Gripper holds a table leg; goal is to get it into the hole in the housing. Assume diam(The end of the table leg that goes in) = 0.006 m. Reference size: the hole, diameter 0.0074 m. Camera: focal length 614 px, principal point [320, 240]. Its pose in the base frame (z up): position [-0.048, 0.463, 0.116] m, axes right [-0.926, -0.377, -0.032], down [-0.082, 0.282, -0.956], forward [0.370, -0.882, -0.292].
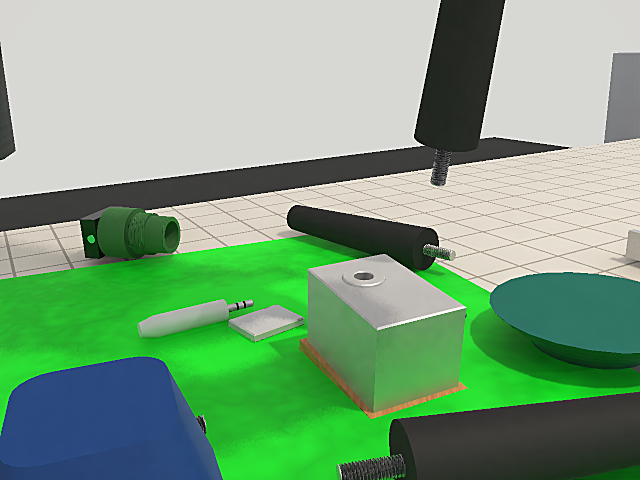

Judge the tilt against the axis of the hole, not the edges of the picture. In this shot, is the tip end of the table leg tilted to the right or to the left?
It's tilted to the left.
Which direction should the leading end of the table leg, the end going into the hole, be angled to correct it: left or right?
right
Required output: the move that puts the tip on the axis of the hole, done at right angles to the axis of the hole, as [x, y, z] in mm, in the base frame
[19.5, 27.6, -0.3]
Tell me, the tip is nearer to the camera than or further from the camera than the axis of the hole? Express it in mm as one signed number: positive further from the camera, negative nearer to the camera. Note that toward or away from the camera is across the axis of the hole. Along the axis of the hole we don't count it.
+22.1
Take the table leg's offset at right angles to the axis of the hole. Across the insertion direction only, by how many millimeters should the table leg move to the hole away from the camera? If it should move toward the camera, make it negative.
-22.1 mm
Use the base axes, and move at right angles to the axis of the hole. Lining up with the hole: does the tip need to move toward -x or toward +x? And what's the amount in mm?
+x, 19.5 mm
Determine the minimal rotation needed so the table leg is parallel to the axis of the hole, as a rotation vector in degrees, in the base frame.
[5, 7, 0]
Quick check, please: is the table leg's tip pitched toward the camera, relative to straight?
No
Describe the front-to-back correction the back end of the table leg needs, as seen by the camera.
Leaning away from the camera
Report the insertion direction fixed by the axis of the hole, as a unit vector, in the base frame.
[0.06, -0.06, -1.00]
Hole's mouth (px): [363, 275]
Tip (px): [437, 183]
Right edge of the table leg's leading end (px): [445, 184]
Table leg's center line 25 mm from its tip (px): [449, 120]
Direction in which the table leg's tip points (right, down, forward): [-0.08, 0.87, 0.48]
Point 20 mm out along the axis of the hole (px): [365, 225]
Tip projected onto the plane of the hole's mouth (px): [431, 256]
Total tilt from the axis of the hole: 9 degrees
